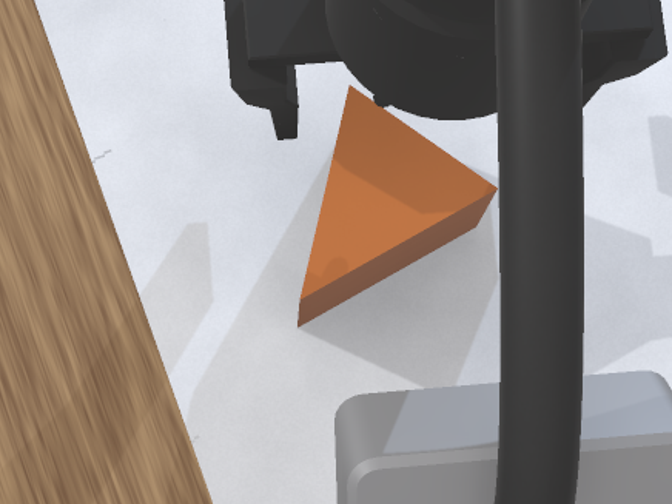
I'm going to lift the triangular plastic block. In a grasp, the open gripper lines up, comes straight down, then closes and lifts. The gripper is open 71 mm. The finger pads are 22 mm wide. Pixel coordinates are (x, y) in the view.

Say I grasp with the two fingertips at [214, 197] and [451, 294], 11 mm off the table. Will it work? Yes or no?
Yes
